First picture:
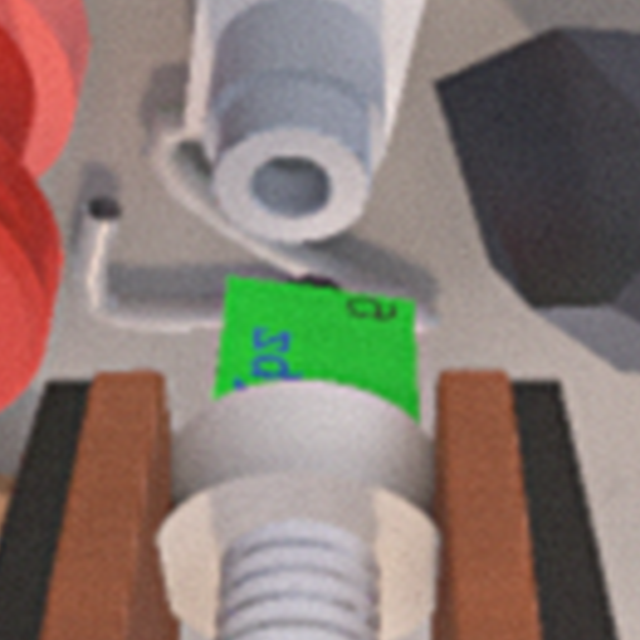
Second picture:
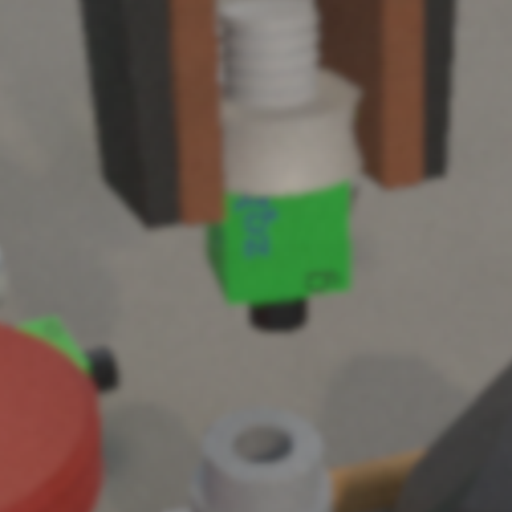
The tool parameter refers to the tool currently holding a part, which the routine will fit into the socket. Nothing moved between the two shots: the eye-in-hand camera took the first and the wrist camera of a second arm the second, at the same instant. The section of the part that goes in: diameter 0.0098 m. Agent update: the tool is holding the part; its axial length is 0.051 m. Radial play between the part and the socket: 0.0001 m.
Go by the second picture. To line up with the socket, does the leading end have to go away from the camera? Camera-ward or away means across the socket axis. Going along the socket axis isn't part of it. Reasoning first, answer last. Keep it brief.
The second picture: leading end at (278, 321), socket at (262, 442)
The first picture: leading end at (310, 307), socket at (290, 187)
Let g be the gap along the axis, d the offset away from the second picture's camera, and s the offset to the right in the second picture
s ≈ 2.0 mm
In the second picture it looks 19.5 mm out along the axis: 0.78 g + 0.63 d = 19.5
In the first picture it looks 13.3 mm out along the axis: 0.68 g - 0.69 d + 0.23 s = 13.3
Solving: g = 22.3 mm, d = 3.4 mm
Final answer: No

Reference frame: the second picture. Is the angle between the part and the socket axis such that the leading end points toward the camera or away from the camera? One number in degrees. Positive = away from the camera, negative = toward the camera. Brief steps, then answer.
If it were straight, the part would be seen about 56° from end-on
It's seen about 64° from end-on
Its tail end leans 64 - 56 = 8° away from the camera, so its leading end points toward the camera
Final answer: -8
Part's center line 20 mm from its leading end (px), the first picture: (305, 431)
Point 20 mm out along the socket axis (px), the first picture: (283, 305)
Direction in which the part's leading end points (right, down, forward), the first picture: [0.00, -0.73, 0.69]
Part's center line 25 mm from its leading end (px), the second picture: (273, 176)
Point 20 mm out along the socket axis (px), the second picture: (264, 344)
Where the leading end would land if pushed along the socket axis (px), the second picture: (275, 430)
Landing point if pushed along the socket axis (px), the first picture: (316, 174)

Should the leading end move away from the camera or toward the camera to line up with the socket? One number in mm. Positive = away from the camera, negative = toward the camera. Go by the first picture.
2.6

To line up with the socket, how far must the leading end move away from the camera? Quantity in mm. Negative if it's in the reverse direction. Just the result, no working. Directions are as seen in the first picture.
2.6

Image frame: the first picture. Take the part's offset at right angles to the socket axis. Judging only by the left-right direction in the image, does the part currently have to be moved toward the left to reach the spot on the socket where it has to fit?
Yes

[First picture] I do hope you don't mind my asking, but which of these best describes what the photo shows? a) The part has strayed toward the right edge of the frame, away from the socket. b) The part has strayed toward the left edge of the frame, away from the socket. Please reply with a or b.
a
